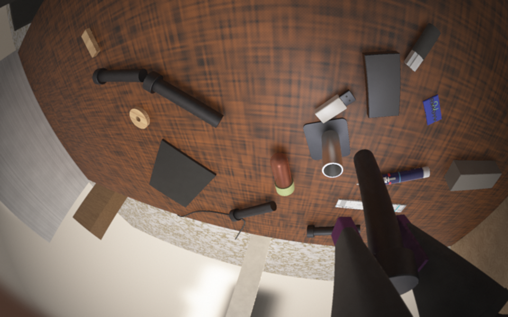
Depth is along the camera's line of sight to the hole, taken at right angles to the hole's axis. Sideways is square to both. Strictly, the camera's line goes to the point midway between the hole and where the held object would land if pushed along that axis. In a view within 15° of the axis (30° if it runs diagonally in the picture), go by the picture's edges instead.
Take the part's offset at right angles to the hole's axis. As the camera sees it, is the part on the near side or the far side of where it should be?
the near side
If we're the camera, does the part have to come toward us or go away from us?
away from us
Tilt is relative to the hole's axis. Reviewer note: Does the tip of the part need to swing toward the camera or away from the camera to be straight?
The tip needs to swing 14° toward the camera.
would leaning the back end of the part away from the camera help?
yes
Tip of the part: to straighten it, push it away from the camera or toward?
Toward
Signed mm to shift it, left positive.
28.0 mm
